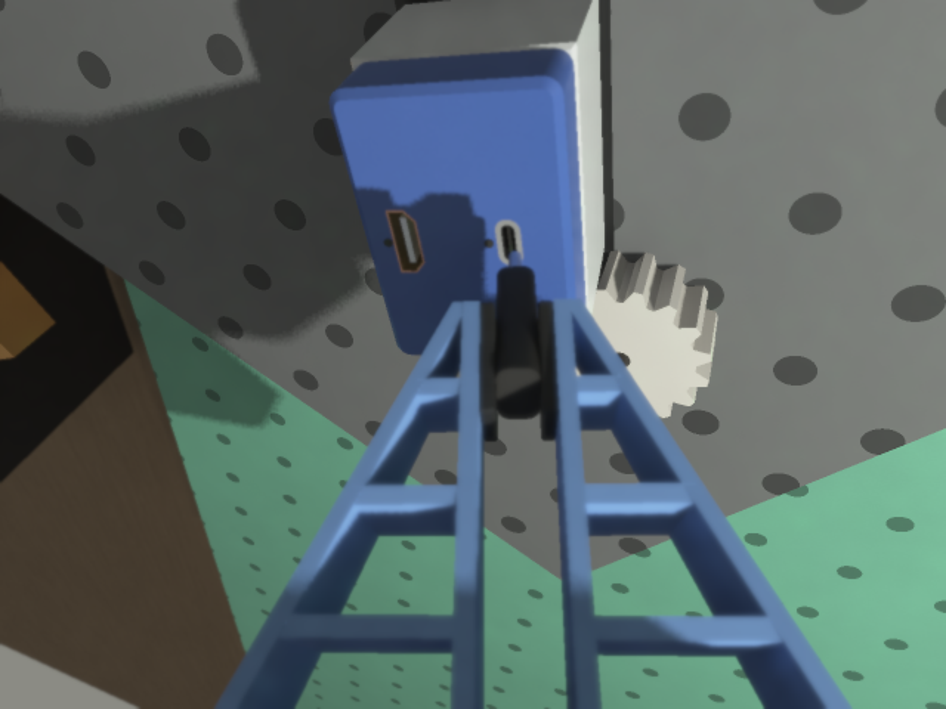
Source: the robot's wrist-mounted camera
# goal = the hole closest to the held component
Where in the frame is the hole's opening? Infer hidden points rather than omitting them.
(509, 243)
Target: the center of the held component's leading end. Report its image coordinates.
(515, 269)
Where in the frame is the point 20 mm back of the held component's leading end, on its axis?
(517, 333)
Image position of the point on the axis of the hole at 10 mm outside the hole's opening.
(499, 271)
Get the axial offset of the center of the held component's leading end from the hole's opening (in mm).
12.3 mm
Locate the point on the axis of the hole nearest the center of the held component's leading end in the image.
(496, 277)
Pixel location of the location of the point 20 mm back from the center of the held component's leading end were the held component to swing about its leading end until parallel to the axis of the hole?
(492, 337)
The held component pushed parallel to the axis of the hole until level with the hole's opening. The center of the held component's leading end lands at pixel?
(527, 234)
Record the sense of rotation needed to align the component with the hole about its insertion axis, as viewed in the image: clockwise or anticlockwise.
anticlockwise
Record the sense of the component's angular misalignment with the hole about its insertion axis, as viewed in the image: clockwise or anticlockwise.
clockwise
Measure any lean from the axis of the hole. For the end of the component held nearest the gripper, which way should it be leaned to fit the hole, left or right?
left
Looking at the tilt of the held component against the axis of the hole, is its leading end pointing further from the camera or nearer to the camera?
Further
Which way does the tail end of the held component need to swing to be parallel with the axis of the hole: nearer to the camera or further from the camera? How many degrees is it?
Further, 7 deg
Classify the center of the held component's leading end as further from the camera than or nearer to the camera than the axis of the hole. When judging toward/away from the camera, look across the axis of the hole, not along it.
Nearer
